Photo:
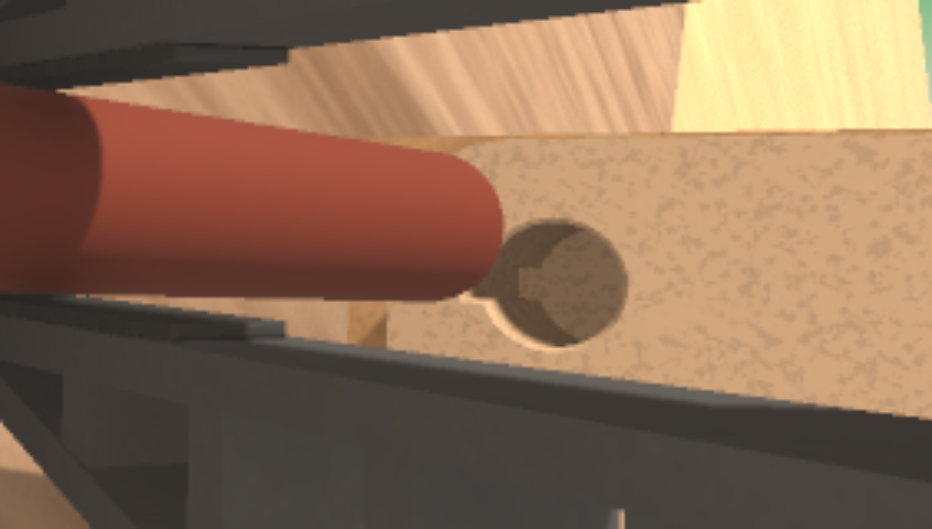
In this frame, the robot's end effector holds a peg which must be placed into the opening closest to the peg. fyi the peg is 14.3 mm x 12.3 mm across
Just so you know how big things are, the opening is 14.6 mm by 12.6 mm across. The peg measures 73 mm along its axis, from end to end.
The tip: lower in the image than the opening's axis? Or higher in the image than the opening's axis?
Higher
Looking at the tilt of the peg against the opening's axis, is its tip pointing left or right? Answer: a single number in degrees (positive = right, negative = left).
8
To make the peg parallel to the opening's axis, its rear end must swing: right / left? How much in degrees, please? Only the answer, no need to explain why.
8° right
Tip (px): (426, 226)
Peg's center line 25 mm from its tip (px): (266, 212)
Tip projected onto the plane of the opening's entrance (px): (553, 240)
